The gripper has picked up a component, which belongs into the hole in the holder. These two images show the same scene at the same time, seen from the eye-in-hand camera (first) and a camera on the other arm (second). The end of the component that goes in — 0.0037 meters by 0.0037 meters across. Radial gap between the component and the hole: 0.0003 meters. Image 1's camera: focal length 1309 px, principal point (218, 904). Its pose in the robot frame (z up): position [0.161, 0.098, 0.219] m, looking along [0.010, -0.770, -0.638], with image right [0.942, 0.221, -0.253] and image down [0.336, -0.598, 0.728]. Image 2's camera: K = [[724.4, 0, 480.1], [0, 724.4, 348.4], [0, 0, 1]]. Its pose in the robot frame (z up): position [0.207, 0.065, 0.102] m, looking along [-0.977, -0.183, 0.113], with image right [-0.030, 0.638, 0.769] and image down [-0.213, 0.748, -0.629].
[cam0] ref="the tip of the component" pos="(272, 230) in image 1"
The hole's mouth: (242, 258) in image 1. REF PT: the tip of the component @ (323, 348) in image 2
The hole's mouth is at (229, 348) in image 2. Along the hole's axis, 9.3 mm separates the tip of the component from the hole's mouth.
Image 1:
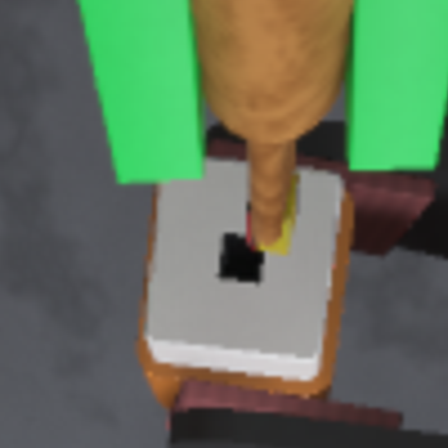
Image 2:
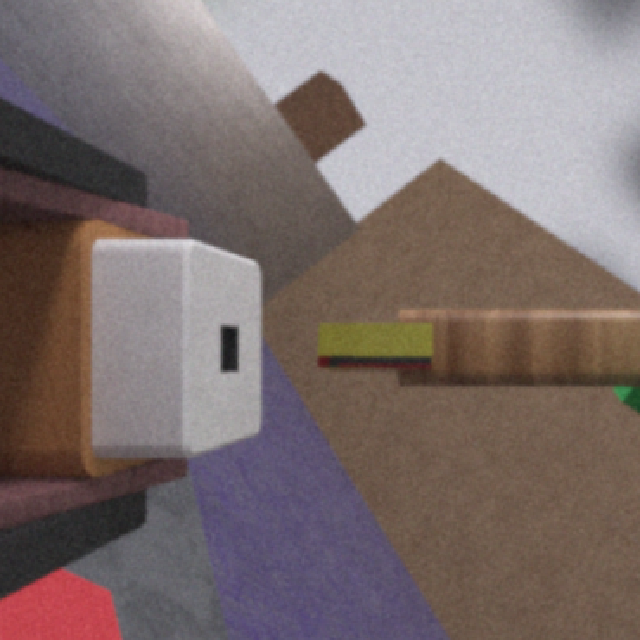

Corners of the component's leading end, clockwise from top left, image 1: (257, 204), (297, 213), (287, 256), (247, 247)
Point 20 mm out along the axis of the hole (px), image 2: (450, 349)
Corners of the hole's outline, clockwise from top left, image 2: (220, 324), (238, 326), (238, 371), (220, 372)
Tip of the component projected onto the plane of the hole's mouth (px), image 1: (273, 262)
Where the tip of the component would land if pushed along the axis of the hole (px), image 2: (216, 348)
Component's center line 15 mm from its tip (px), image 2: (497, 348)
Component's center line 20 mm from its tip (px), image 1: (272, 141)
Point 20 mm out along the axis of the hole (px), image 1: (234, 181)
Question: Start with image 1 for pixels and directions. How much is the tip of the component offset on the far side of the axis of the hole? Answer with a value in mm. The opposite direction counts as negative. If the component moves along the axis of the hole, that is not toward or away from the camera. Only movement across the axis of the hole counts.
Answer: -0.7
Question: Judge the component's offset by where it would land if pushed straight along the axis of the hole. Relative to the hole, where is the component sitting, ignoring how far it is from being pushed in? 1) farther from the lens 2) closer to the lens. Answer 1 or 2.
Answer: 2
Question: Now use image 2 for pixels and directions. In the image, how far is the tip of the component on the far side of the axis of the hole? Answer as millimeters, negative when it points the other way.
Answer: -3.1
